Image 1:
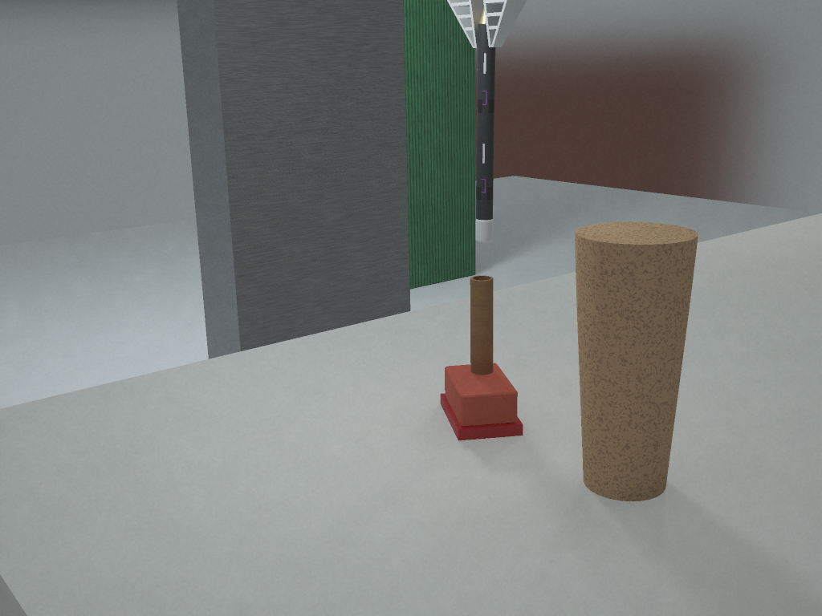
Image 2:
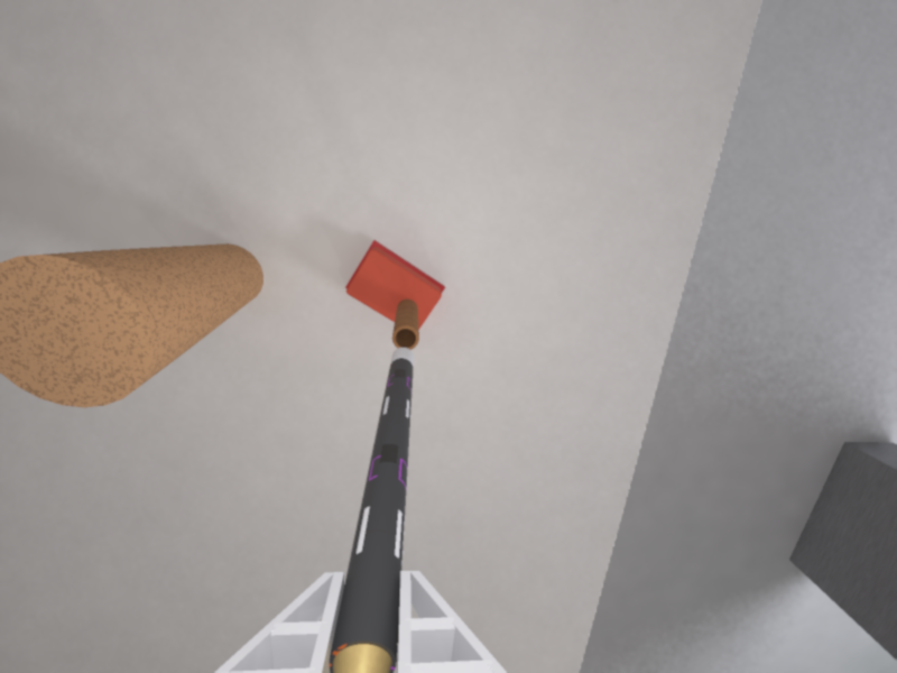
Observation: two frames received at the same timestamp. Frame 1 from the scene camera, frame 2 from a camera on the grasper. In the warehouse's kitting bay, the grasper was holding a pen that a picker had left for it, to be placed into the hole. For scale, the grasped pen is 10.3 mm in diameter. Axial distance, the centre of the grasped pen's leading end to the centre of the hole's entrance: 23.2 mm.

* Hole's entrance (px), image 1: [481, 278]
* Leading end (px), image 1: [484, 241]
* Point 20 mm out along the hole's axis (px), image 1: [481, 246]
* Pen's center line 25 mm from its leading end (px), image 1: [484, 200]
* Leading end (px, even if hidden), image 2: [403, 356]
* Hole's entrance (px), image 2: [405, 338]
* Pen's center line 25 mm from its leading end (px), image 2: [400, 379]
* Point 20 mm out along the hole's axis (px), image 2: [404, 352]
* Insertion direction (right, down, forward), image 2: [-0.09, -0.32, 0.94]
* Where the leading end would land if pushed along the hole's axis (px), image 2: [404, 340]
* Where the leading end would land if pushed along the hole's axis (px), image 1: [484, 277]

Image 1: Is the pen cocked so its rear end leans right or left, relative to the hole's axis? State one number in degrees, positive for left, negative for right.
-0.8
